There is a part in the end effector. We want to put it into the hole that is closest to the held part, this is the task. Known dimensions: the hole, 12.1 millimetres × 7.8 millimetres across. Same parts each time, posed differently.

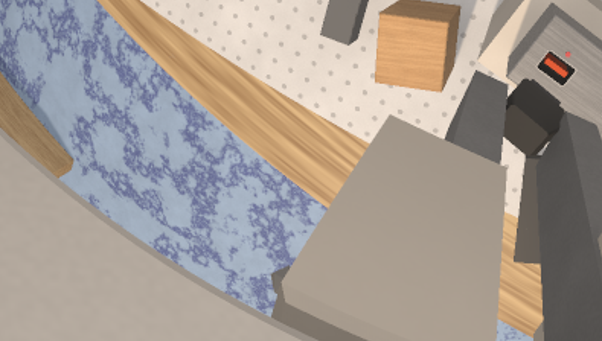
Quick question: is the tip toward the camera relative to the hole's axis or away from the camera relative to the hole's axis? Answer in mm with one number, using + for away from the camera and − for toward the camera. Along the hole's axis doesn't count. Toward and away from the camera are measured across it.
0.9
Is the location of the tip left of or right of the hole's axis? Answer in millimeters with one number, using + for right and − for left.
-6.9
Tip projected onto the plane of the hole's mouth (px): (537, 73)
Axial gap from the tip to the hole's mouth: 27.8 mm

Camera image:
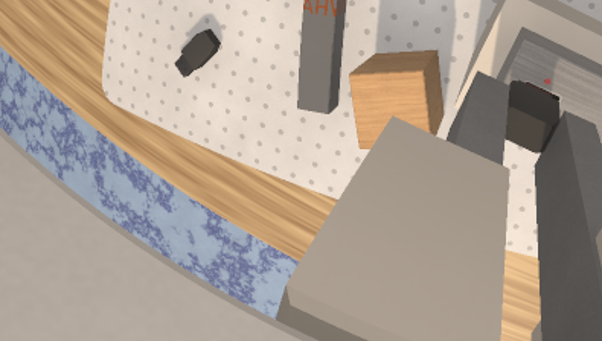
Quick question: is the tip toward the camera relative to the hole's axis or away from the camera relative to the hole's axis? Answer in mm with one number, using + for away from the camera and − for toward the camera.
-1.3
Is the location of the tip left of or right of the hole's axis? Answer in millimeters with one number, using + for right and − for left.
-2.3
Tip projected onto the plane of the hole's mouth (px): (530, 97)
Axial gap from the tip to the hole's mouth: 0.7 mm

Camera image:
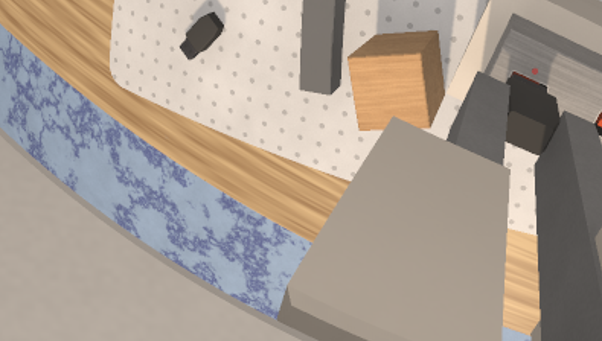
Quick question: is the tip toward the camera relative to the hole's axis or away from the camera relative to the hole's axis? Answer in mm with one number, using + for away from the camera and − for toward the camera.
0.0
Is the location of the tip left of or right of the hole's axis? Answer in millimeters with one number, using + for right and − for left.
0.0
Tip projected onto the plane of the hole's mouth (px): (525, 89)
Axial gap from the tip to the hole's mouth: 1.1 mm

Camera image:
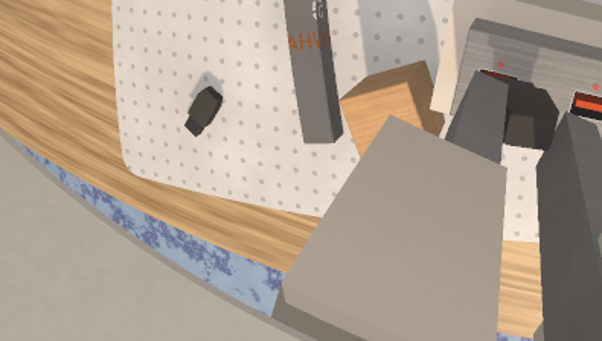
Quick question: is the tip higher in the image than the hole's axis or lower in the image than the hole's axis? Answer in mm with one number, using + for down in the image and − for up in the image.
1.0
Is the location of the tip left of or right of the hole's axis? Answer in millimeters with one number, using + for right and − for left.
5.2
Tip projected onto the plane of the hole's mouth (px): (512, 87)
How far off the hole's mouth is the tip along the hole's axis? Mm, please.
Can't tell exactly when looking along the axis: roughly 0 to 7 mm. A look from the side would help.

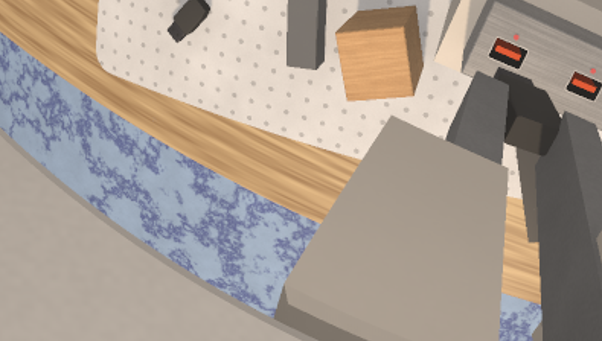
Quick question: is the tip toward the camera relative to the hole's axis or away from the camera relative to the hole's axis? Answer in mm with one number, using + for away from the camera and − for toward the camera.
1.3
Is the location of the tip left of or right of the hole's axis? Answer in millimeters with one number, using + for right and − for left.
-0.9
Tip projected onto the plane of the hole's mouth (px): (506, 57)
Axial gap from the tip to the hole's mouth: 26.8 mm

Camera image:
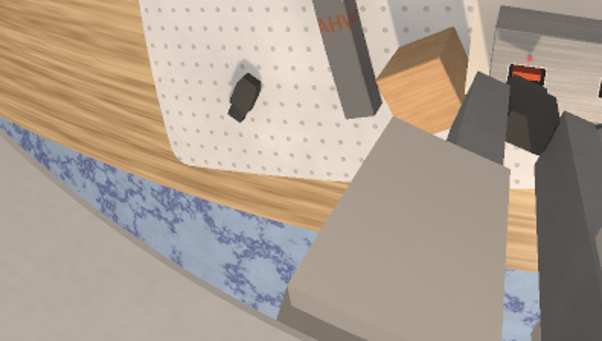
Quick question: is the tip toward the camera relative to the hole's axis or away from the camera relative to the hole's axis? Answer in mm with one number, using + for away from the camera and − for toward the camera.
-0.2
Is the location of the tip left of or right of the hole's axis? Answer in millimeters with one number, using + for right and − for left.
-0.2
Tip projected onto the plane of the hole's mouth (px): (525, 76)
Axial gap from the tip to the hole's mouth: 11.6 mm

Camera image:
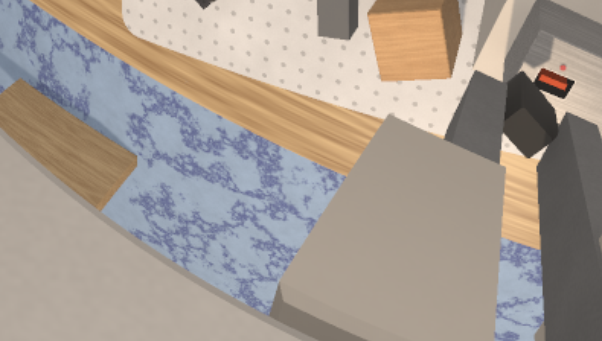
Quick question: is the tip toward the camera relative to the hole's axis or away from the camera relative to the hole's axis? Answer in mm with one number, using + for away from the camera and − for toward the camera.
-2.3
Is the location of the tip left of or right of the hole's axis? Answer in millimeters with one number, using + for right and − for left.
-8.9
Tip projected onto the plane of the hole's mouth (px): (525, 78)
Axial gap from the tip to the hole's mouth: 7.3 mm

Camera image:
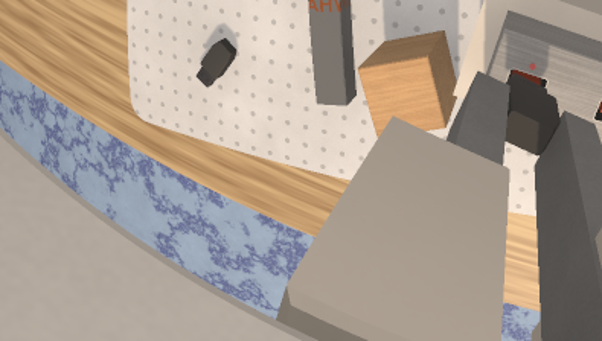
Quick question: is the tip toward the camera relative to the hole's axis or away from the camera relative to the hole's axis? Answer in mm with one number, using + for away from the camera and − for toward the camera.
0.0
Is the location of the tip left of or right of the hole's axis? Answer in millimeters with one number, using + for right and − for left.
0.0
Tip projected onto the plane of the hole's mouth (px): (525, 85)
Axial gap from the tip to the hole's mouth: 5.0 mm
